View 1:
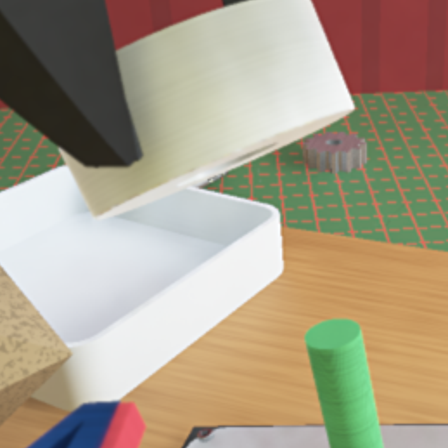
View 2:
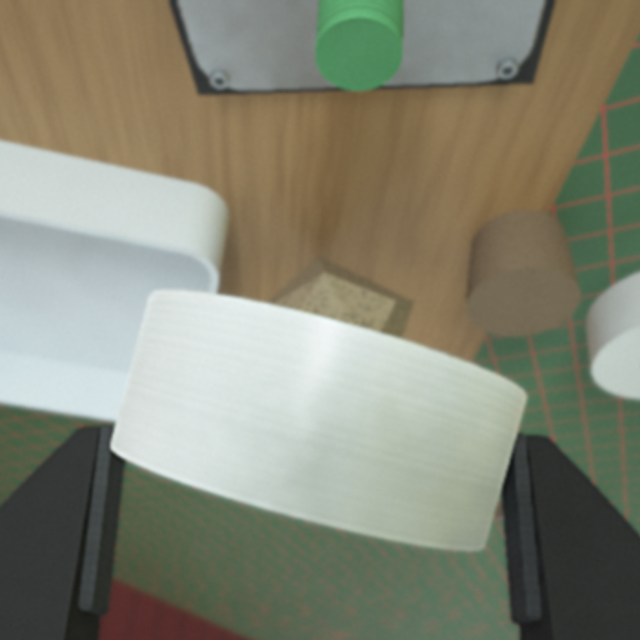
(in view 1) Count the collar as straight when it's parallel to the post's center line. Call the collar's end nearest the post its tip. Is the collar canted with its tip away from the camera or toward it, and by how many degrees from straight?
Tip toward the camera, 20°

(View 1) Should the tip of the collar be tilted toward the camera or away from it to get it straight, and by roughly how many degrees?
Away from the camera, 20°

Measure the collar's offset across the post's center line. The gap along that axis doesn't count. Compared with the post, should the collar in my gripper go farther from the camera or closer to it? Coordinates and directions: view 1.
It should go closer to the camera.

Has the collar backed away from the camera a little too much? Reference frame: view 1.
Yes

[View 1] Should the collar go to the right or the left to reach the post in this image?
The right

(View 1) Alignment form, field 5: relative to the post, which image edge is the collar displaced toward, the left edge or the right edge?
Left edge

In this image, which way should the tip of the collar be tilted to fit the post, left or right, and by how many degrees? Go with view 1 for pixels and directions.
Left, 11 degrees

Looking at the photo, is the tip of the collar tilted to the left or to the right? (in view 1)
To the right.

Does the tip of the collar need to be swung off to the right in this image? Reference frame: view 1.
No.
